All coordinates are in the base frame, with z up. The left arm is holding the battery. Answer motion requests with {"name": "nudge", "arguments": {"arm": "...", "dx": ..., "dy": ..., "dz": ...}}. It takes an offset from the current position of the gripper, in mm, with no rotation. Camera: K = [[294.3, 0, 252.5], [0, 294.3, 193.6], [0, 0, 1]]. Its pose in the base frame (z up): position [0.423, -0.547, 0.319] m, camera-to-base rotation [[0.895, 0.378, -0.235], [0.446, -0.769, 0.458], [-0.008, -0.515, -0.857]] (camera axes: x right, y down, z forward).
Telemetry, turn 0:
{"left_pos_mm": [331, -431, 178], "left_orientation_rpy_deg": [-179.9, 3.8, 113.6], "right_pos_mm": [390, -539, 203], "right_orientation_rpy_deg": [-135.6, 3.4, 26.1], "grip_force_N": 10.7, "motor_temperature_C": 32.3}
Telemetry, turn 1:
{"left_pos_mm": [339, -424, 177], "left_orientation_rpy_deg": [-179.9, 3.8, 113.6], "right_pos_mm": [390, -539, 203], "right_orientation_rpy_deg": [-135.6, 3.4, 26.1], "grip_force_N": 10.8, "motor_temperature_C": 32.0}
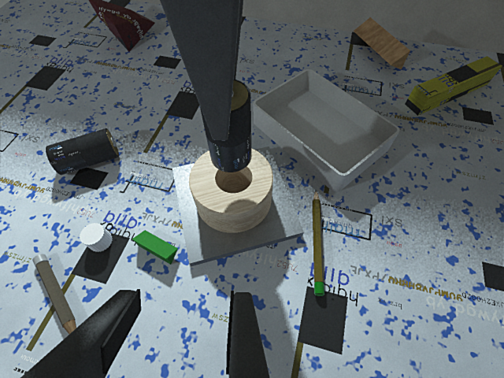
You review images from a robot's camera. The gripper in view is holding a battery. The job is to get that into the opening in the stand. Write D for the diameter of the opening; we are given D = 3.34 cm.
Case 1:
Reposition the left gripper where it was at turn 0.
{"name": "nudge", "arguments": {"arm": "left", "dx": -8, "dy": -7, "dz": 1}}

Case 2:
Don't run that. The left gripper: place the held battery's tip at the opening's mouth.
{"name": "nudge", "arguments": {"arm": "left", "dx": 0, "dy": 0, "dz": -30}}
